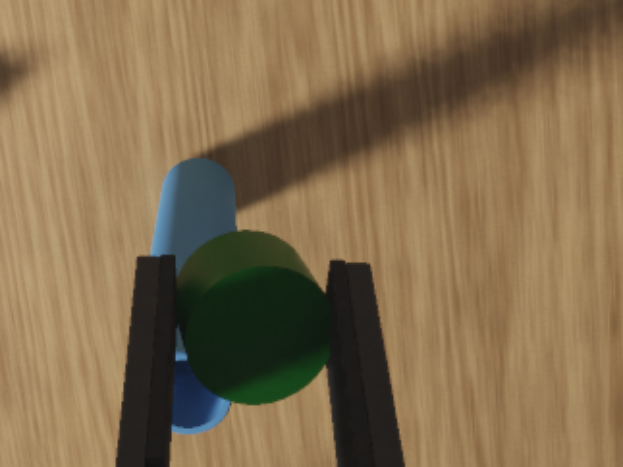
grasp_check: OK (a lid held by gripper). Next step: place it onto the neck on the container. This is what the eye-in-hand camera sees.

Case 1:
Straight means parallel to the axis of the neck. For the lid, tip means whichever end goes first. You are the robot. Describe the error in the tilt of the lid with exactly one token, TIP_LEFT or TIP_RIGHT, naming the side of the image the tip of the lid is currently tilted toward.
TIP_LEFT

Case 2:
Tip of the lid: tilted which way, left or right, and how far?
11.2° to the left

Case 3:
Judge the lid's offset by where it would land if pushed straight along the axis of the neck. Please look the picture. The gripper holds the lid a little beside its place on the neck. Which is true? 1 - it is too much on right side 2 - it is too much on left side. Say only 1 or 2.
1

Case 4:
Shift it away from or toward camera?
Away
